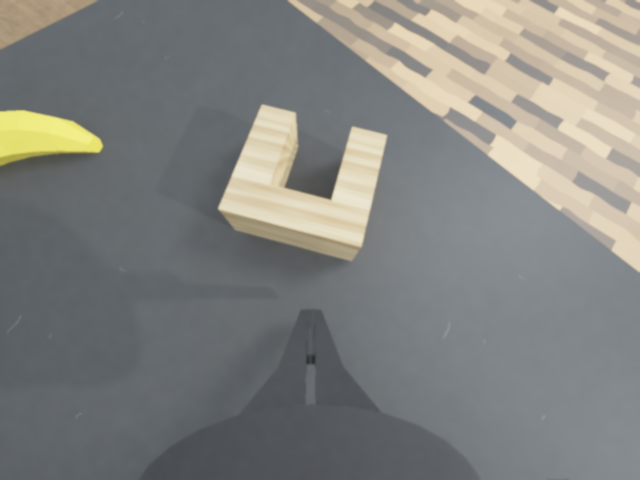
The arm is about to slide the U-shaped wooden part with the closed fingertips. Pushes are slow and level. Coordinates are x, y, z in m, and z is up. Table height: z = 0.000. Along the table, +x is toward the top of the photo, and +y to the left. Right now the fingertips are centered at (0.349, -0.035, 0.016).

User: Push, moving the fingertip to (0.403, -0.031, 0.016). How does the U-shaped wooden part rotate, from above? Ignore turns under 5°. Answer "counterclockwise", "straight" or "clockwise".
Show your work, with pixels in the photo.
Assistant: The push goes from (311, 313) to (306, 215).
In the photo, it goes mostly up.
The center of mass is at (305, 191).
The push's line passes through the center of mass.
Pushing up, through the center of mass, slides it with almost no turn.
Answer: straight

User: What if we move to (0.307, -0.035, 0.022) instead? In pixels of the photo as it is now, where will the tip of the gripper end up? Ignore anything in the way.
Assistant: (310, 409)

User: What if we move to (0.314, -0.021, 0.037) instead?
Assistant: (276, 401)

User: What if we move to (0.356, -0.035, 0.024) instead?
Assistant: (311, 298)

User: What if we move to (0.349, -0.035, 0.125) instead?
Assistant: (311, 285)
